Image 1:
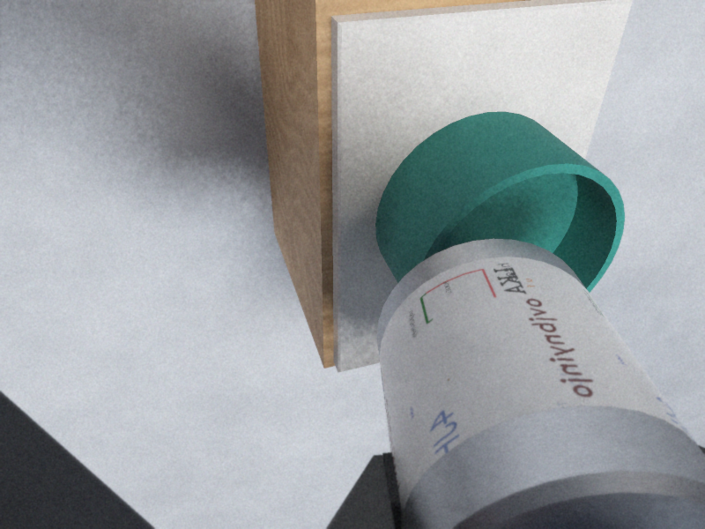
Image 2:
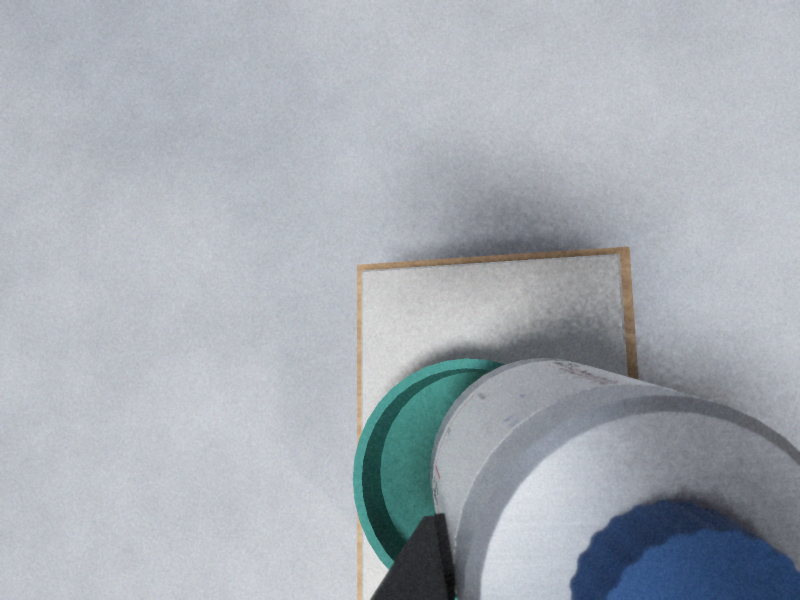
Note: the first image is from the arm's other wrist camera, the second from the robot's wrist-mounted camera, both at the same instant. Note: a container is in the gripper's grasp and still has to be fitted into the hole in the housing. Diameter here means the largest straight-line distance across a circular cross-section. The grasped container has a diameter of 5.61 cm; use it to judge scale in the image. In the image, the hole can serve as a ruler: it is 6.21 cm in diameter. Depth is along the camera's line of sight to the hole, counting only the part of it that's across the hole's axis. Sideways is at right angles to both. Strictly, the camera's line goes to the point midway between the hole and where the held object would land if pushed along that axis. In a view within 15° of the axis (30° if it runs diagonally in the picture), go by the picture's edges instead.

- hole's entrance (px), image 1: (521, 267)
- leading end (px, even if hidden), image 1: (480, 327)
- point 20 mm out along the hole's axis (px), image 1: (560, 312)
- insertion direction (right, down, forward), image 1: [-0.31, -0.60, 0.74]
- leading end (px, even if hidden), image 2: (542, 470)
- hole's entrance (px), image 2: (469, 481)
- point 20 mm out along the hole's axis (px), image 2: (457, 489)
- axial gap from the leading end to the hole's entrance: 14.8 mm
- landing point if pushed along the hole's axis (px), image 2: (544, 465)
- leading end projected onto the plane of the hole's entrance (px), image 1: (456, 292)

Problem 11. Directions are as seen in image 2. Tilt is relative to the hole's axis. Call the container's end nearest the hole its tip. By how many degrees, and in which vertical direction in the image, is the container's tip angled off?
8° up

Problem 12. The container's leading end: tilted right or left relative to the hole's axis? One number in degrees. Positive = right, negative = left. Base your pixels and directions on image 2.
-16

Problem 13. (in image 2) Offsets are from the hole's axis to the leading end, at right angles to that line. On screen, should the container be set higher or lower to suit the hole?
lower

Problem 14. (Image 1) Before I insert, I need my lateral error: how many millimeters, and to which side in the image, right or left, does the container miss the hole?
19.3 mm, left

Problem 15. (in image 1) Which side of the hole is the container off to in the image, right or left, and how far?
Left, 19.3 mm
